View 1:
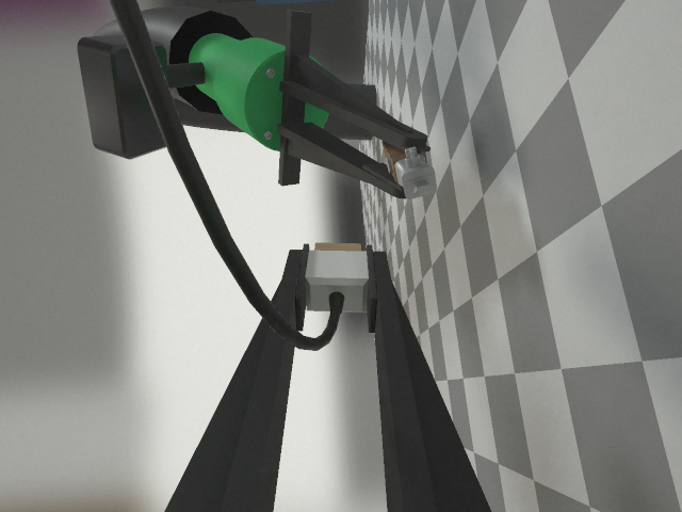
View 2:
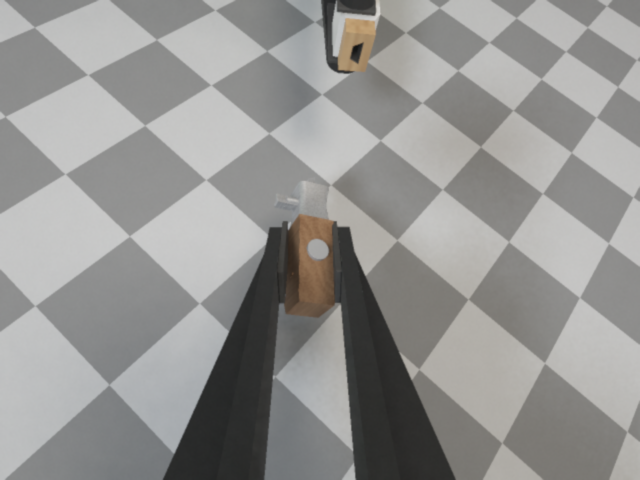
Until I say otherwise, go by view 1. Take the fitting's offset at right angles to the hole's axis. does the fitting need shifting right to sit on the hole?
no
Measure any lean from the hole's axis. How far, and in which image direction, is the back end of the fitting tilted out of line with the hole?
5.5° to the left
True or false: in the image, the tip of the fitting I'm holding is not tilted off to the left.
True
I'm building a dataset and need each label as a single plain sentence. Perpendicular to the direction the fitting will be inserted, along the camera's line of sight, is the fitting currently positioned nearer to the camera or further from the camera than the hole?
It is positioned nearer to the camera.
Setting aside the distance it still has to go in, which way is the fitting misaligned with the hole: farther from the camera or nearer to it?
Nearer
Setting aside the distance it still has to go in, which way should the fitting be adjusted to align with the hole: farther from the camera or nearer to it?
Farther
